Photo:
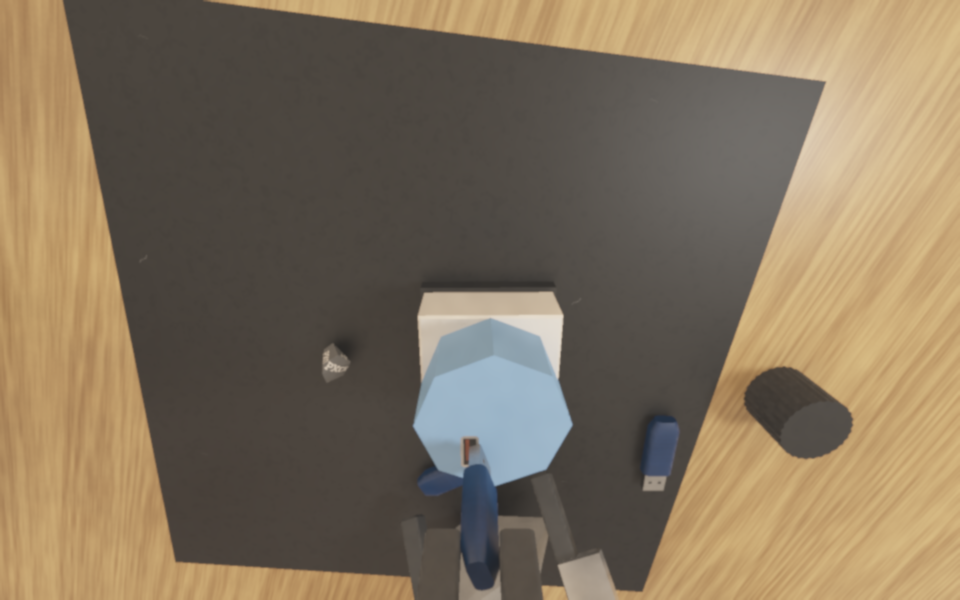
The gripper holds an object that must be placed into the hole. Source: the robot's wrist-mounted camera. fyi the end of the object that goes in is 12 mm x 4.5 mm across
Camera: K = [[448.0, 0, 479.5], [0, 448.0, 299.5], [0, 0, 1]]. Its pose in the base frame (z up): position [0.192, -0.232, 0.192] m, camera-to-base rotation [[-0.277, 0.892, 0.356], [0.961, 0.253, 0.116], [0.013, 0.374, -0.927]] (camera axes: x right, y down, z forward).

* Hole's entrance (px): (469, 451)
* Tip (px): (480, 457)
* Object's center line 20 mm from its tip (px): (480, 499)
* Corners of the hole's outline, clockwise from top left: (463, 438), (476, 438), (476, 464), (463, 464)
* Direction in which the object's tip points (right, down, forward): [0.00, -0.36, 0.93]
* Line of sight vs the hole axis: 41 deg
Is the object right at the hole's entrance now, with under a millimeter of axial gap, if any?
Yes
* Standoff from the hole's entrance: 1 mm
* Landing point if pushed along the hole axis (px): (480, 456)
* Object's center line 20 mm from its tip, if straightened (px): (480, 500)
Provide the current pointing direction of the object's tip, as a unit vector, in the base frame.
[0.01, 0.02, -1.00]
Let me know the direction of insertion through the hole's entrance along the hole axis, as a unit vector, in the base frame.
[0.00, 0.00, -1.00]
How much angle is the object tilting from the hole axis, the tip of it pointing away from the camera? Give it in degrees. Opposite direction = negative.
1
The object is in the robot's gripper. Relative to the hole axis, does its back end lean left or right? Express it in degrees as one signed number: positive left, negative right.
1
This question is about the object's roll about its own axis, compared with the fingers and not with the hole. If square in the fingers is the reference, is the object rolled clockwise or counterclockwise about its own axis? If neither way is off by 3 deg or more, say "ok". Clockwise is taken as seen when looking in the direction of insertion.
Counterclockwise
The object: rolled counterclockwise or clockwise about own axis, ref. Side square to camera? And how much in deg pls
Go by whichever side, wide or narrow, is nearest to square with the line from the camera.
19 deg counterclockwise
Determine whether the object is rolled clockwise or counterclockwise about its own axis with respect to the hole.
Counterclockwise
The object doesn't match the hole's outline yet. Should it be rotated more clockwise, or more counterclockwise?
It should be rotated more clockwise.
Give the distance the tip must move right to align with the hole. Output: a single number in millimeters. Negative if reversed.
-4
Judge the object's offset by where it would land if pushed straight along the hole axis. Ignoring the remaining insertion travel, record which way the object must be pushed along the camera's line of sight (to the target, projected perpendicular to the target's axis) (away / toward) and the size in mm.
Toward, 2 mm
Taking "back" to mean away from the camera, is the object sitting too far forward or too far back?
too far back
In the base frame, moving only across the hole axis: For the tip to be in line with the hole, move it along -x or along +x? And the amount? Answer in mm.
1 mm -x
